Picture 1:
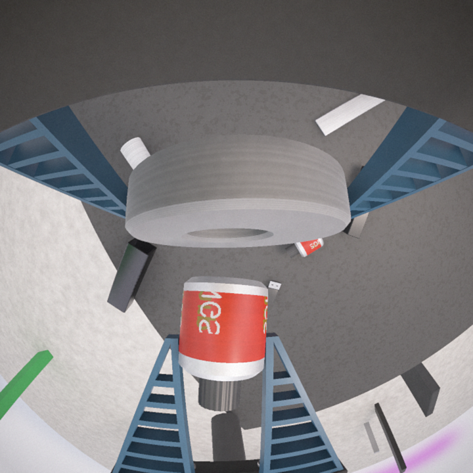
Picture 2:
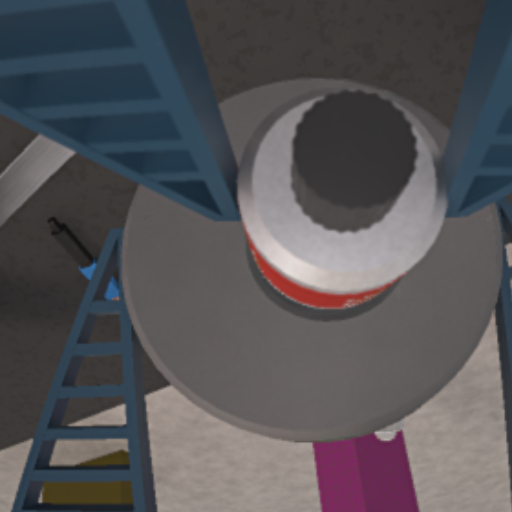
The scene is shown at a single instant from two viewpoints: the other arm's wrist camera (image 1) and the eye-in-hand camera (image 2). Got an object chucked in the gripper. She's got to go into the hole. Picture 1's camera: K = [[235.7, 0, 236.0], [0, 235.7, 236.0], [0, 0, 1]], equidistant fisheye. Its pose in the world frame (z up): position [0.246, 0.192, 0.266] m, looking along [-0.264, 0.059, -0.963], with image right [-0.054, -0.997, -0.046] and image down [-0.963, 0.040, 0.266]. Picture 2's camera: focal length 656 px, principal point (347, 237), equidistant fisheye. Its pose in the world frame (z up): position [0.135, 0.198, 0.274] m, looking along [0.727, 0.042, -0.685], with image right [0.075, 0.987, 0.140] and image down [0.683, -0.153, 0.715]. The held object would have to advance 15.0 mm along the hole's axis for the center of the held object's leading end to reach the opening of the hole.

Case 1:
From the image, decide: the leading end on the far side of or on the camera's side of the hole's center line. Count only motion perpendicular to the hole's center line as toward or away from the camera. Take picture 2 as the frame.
Camera's side

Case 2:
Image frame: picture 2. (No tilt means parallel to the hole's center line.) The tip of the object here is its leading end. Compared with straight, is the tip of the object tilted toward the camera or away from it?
The tip is tilted 9° away from the camera.

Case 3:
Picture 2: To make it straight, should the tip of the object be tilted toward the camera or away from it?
The tip should be tilted 9° toward the camera.
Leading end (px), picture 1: (226, 281)
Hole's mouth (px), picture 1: (227, 236)
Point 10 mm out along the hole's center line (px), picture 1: (228, 266)
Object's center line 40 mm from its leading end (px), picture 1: (218, 400)
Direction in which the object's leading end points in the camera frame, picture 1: [0.06, -0.95, 0.29]
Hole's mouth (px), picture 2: (327, 240)
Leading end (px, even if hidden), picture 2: (329, 229)
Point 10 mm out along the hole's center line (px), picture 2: (325, 221)
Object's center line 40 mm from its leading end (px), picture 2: (354, 150)
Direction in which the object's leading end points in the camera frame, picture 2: [-0.09, 0.20, 0.98]
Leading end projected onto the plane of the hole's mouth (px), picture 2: (332, 257)
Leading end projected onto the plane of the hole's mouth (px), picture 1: (225, 235)

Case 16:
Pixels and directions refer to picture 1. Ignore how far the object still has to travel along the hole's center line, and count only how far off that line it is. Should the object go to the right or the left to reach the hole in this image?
The right

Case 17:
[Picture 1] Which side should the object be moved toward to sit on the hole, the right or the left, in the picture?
right
